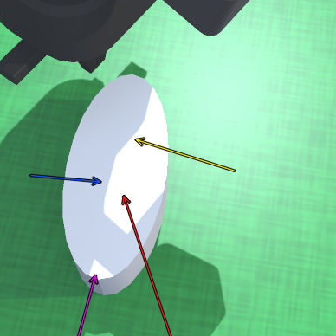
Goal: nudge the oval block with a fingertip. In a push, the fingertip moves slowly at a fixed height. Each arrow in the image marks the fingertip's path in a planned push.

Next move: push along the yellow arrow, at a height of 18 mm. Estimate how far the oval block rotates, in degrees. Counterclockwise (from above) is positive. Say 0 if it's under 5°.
23
